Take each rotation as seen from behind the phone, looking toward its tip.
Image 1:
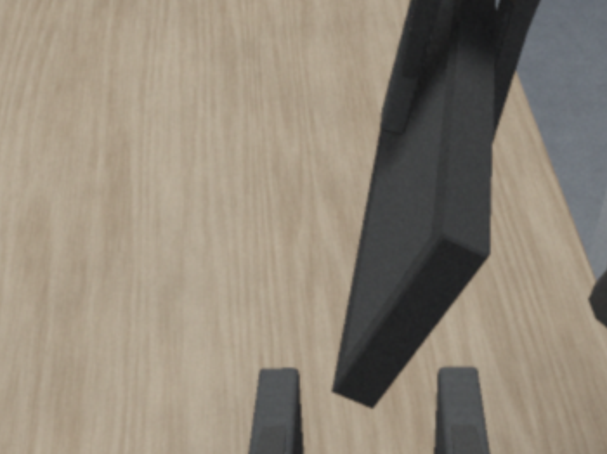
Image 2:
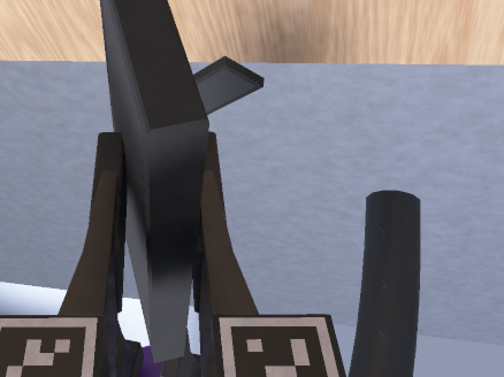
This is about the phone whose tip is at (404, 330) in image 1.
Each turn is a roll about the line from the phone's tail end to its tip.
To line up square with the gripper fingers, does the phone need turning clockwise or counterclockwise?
Clockwise
